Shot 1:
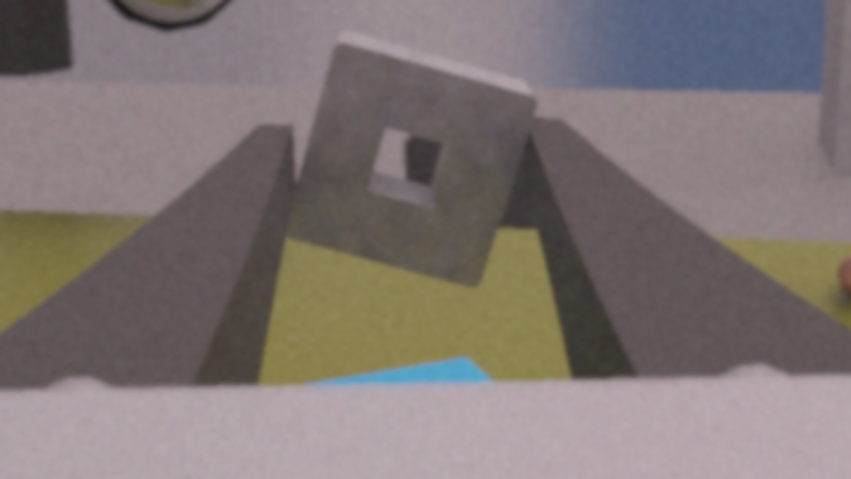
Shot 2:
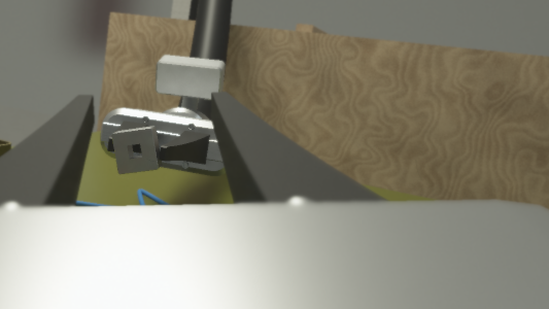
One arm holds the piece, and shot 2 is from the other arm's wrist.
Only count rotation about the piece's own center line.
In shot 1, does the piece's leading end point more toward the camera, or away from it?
away

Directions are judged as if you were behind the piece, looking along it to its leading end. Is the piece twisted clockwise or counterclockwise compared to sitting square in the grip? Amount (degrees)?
clockwise, 17°

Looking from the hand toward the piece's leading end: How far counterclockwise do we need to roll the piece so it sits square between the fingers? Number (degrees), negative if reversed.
17

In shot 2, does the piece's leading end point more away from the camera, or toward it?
toward

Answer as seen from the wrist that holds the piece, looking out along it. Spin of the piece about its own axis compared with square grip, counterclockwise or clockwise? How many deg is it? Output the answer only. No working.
clockwise, 17°
